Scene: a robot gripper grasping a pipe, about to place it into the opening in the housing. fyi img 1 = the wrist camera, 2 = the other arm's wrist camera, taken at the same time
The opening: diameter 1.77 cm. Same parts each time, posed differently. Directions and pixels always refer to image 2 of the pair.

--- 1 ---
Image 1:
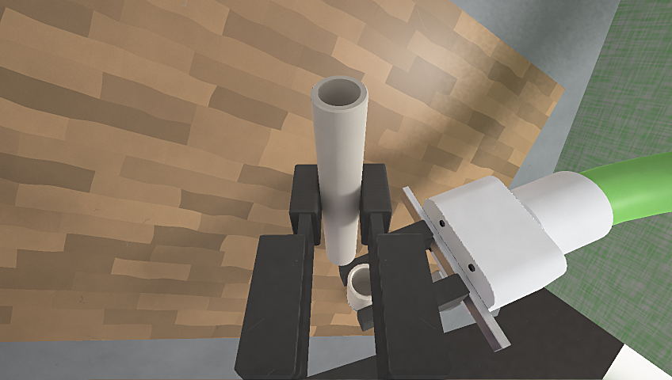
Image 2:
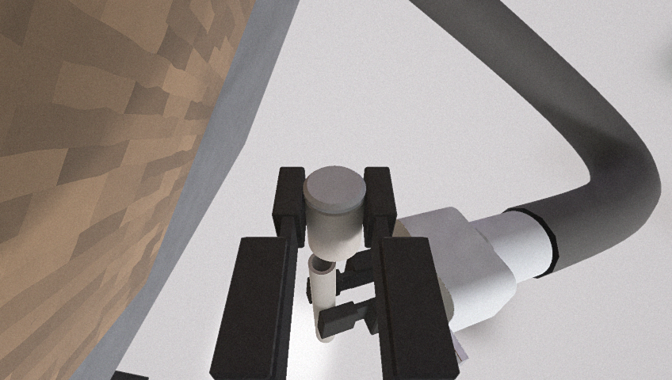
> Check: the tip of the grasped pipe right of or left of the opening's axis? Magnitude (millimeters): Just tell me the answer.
left, 6.4 mm
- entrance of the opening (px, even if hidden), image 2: (334, 239)

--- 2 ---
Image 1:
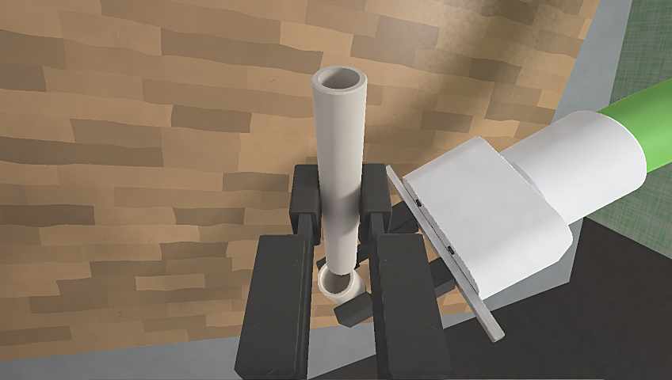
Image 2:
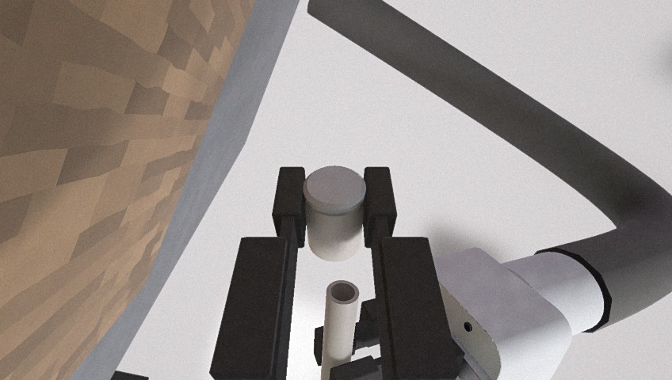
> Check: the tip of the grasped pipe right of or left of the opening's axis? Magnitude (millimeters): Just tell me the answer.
right, 4.1 mm
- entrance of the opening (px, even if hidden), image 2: (334, 239)

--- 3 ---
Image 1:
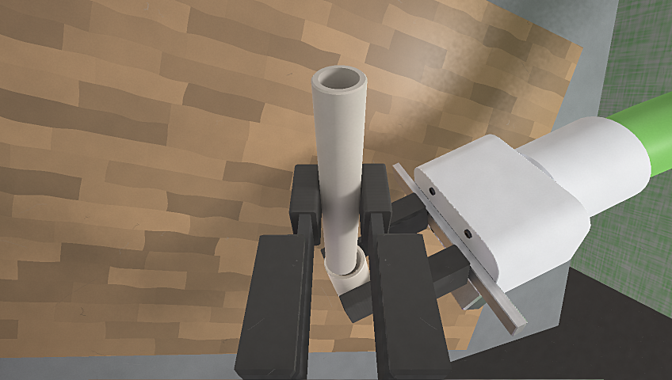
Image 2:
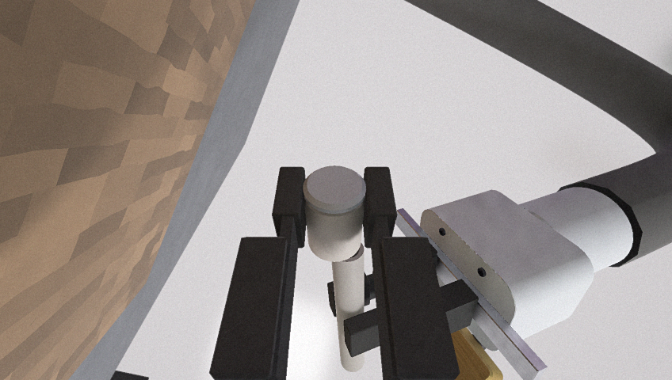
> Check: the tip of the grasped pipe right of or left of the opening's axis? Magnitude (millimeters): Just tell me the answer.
right, 5.7 mm
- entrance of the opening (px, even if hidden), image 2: (334, 239)

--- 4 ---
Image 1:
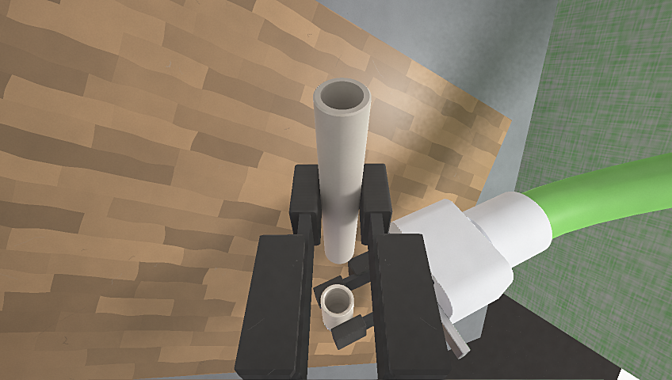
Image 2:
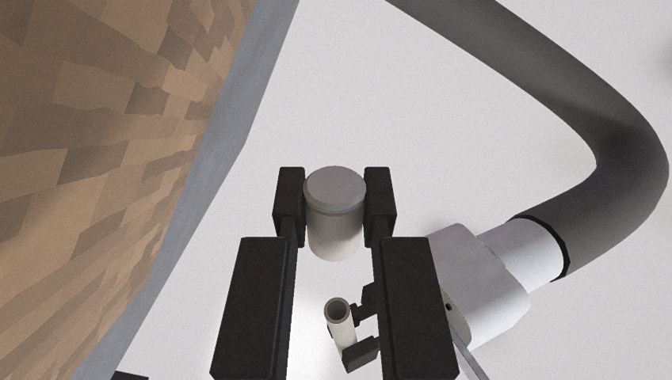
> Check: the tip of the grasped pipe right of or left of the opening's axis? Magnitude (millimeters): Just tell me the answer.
right, 1.3 mm
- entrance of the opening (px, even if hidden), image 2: (334, 239)
